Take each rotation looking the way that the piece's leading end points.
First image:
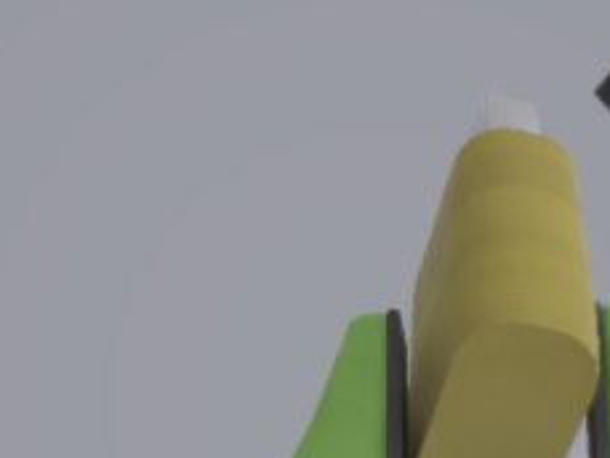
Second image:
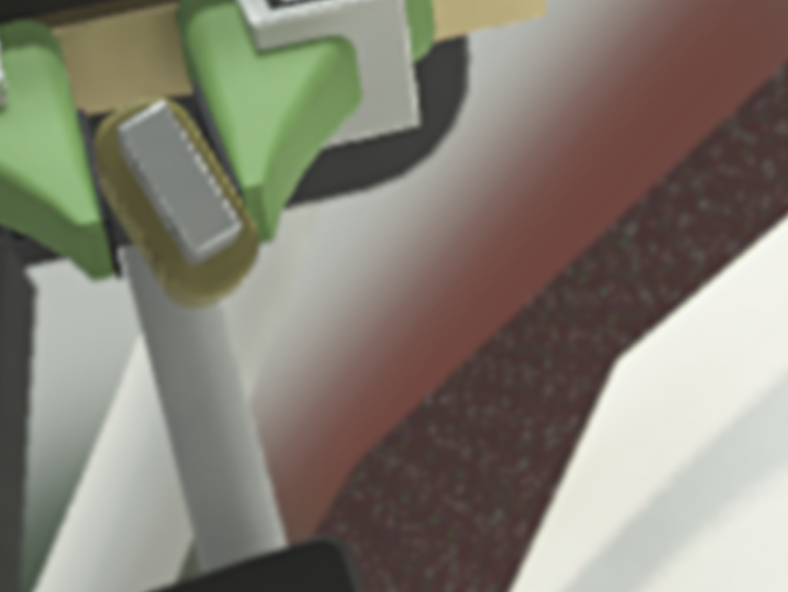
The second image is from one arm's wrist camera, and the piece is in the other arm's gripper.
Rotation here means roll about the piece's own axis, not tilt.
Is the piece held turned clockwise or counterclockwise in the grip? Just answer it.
Clockwise
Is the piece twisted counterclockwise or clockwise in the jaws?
Clockwise
